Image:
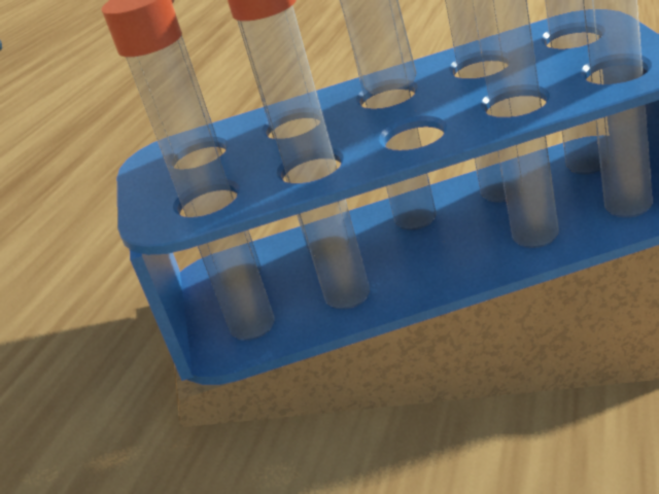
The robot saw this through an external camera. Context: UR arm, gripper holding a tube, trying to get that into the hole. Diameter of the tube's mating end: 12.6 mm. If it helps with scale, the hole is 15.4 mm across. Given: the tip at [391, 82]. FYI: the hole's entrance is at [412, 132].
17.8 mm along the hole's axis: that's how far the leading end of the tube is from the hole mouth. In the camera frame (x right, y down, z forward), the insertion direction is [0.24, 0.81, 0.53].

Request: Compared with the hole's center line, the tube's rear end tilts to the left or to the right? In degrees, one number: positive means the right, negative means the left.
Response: -2
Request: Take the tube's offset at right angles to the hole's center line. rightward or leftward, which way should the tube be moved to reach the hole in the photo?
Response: rightward
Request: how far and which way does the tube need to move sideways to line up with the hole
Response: 2.5 mm right
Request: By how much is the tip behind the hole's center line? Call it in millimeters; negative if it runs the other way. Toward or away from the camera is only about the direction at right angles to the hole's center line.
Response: -7.8
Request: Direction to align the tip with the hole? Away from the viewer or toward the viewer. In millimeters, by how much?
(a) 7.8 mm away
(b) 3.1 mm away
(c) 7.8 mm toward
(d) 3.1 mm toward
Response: a
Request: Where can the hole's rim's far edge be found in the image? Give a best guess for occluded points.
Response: [409, 119]
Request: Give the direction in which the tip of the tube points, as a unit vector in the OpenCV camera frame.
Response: [0.27, 0.80, 0.53]
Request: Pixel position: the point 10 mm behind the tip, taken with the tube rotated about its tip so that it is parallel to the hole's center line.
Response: [382, 43]
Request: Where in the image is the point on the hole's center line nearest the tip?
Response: [398, 67]
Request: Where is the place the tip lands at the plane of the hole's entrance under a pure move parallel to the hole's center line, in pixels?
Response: [406, 149]
